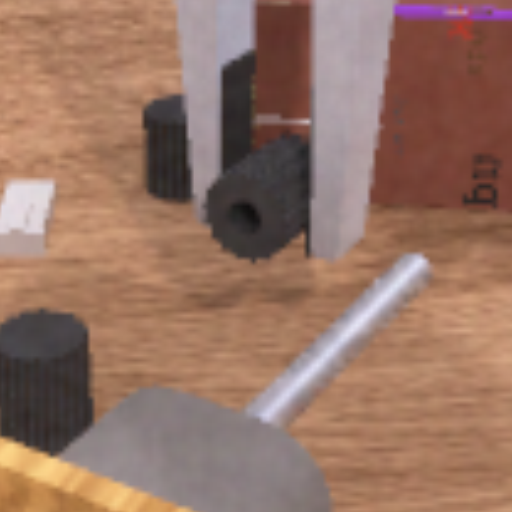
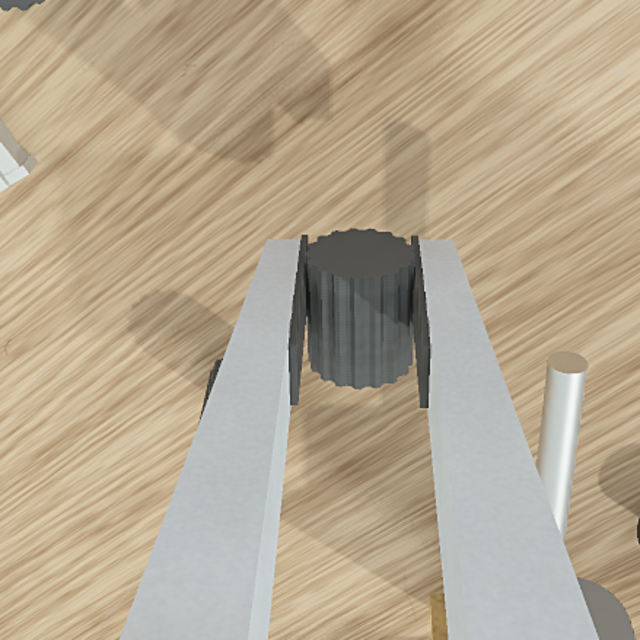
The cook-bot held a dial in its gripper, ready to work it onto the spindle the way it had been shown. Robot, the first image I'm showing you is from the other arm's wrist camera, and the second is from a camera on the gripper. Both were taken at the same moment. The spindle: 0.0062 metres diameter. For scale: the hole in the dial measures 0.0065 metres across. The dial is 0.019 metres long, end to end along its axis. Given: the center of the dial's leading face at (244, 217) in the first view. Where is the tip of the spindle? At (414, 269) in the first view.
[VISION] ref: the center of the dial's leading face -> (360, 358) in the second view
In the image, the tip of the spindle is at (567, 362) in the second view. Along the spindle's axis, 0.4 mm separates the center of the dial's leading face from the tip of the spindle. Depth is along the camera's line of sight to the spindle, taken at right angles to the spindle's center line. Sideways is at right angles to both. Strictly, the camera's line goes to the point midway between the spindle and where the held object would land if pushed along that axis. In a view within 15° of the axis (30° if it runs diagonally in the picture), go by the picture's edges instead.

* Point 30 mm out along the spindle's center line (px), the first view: (486, 197)
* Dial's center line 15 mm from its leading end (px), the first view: (285, 186)
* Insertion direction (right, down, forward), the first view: [-0.54, 0.39, -0.75]
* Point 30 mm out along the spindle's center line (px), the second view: (588, 192)
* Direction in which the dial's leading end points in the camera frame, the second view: [0.05, 0.90, 0.42]
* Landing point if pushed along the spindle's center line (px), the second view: (360, 361)
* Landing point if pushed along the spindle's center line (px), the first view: (242, 218)

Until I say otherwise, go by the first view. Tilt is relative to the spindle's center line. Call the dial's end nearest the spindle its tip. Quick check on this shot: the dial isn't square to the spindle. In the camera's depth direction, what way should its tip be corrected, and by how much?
Away from the camera, 2°

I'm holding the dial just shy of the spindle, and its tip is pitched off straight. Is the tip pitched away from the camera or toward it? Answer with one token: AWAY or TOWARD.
TOWARD

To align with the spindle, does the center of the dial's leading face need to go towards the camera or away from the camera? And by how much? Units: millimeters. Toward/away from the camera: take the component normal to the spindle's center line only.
Towards, 20.6 mm

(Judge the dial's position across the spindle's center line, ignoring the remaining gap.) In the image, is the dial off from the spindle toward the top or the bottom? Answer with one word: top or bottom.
top

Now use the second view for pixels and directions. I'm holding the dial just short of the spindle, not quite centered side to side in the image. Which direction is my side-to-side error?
Leftward.

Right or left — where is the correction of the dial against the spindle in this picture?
Right
